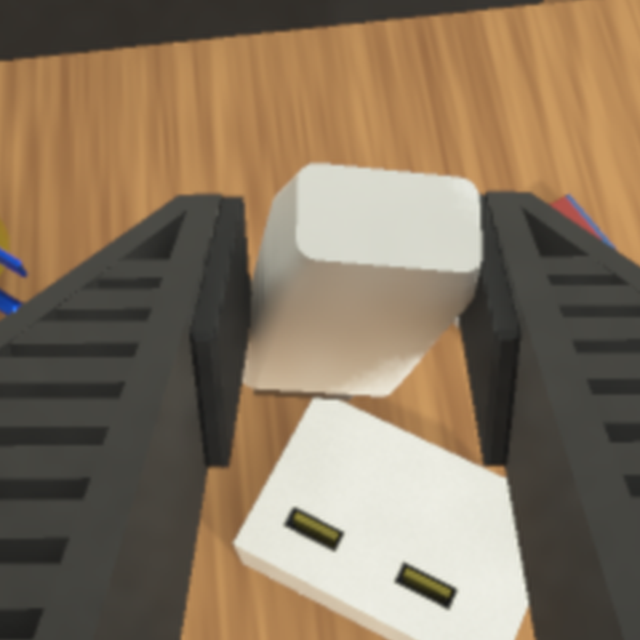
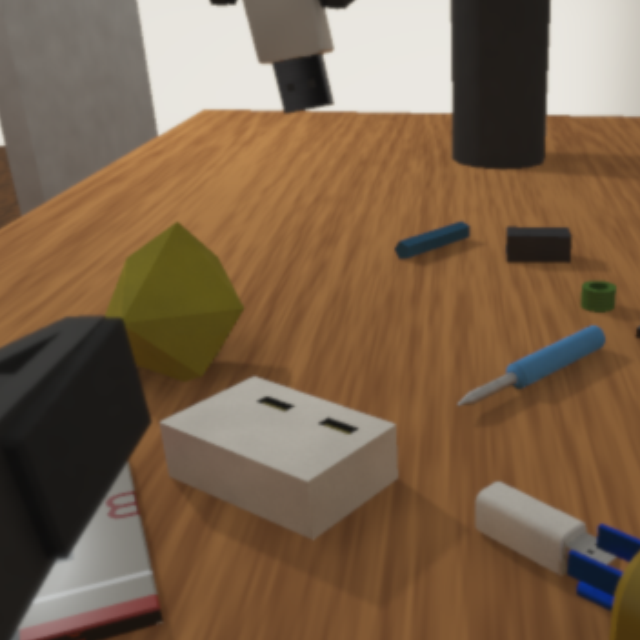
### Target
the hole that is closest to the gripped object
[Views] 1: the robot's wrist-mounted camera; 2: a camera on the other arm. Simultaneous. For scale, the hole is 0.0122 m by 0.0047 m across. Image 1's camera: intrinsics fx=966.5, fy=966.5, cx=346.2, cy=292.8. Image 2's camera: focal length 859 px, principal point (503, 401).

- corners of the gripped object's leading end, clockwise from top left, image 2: (283, 114), (330, 105), (335, 104), (289, 113)
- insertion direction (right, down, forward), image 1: [0.01, 0.46, 0.89]
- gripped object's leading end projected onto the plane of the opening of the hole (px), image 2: (333, 420)
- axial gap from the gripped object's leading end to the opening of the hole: 87.8 mm
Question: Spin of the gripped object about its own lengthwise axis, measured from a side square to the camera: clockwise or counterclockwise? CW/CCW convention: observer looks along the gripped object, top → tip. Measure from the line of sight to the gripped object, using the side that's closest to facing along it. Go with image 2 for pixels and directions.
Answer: clockwise
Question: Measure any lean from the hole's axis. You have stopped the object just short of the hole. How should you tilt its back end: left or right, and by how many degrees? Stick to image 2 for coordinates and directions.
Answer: Right, 10°
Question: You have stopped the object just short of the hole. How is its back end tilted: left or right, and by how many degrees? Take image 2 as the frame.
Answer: Left, 10°
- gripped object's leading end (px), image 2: (309, 109)
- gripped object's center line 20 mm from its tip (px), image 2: (288, 22)
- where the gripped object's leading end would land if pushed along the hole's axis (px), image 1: (324, 543)
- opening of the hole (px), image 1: (313, 528)
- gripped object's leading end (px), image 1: (302, 380)
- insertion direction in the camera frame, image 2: [-0.02, 0.89, 0.46]
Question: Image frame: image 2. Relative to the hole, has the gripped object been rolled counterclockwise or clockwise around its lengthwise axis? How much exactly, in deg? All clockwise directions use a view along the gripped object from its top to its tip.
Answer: counterclockwise, 27°
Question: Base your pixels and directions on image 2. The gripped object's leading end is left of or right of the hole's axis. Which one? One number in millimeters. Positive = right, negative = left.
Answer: -1.3
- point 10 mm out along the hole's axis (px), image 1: (311, 516)
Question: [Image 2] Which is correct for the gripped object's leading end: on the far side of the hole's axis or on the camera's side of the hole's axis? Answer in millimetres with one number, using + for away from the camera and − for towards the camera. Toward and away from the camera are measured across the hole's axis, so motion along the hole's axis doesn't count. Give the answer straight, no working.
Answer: 3.5
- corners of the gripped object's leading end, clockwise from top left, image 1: (254, 360), (350, 366), (350, 401), (252, 395)
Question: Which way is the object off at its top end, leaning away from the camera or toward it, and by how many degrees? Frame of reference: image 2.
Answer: Away from the camera, 9°
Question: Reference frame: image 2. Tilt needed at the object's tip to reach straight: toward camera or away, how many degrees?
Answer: Away, 9°
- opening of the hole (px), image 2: (338, 426)
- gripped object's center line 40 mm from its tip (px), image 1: (373, 248)
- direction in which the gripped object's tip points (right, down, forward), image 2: [0.17, 0.92, 0.35]
